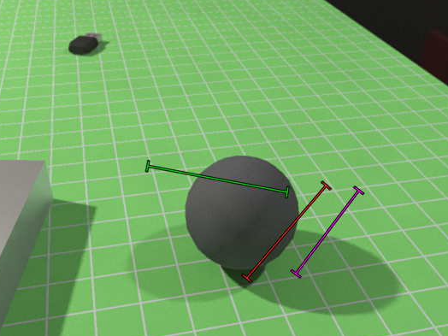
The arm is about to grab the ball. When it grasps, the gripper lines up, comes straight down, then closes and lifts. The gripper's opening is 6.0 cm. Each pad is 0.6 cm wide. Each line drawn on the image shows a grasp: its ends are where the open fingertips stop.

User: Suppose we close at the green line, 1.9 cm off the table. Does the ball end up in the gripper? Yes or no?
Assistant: No
